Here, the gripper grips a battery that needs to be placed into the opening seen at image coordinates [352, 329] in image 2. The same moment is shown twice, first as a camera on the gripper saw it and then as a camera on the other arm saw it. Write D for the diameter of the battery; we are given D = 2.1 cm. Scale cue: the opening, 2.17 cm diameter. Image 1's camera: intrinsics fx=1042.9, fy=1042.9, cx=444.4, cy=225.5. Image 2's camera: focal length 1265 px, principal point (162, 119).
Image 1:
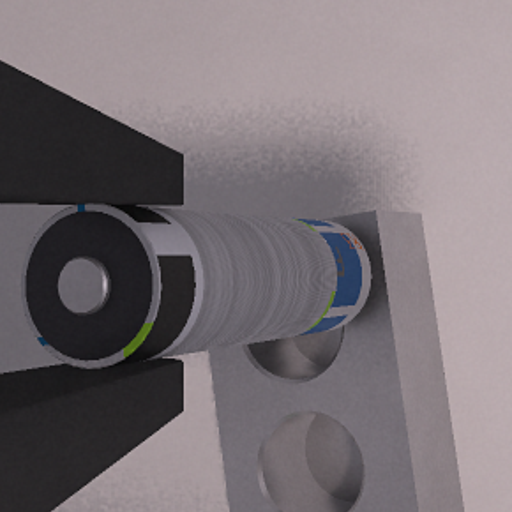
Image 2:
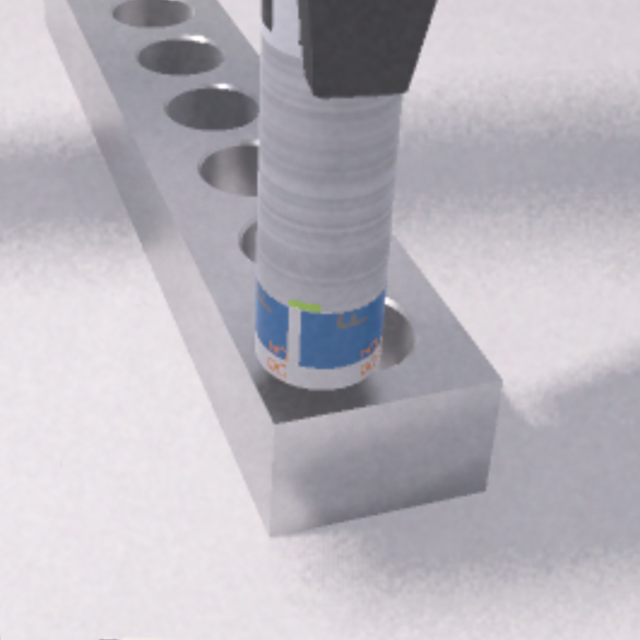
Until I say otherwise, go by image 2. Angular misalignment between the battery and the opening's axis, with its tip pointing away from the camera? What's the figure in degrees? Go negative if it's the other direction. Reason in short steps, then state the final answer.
If it were straight, the battery would be seen about 51° from end-on
It's seen about 50° from end-on
Its tail end leans 51 - 50 = 1° closer to the camera, so its tip points farther from the camera
Answer: 1
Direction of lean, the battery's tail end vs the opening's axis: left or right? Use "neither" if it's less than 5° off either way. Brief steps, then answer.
Tip at (317, 348)
30 mm back along its center line: (325, 200)
If it were straight, that would be at (326, 198)
The difference has a component of 1.5 px left
At about 6.47 px/mm, that's 1.5 / 6.47 = 0.2 mm
Its tail end leans asin(0.2 / 30) = 0° that way
Answer: neither
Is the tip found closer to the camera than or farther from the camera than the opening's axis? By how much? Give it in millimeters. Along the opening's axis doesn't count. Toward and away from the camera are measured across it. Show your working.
Image 2: tip at (317, 348), opening at (352, 329)
Image 1: tip at (320, 275), opening at (290, 324)
Let g be the gap along the axis, d the offset away from image 2's camera, and s the offset to the right in image 2
s ≈ -5.8 mm
In image 2 it looks -3.9 mm out along the axis: 0.79 g + 0.62 d + 0.01 s = -3.9
In image 1 it looks -8.1 mm across the axis (down is positive): 0.9 d - 0.43 s = -8.1
Solving: g = 4.4 mm, d = -11.8 mm
Answer: closer, 11.8 mm
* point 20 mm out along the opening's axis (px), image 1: (238, 333)
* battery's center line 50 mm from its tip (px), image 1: (175, 281)
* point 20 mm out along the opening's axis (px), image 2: (360, 235)
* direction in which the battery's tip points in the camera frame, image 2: [0.02, 0.86, 0.50]
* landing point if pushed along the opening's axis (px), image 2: (316, 369)
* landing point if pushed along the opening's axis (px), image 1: (330, 275)
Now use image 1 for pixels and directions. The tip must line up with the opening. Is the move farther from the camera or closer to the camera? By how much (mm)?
farther, 9.9 mm
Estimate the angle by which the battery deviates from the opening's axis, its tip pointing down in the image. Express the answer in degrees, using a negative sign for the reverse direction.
1
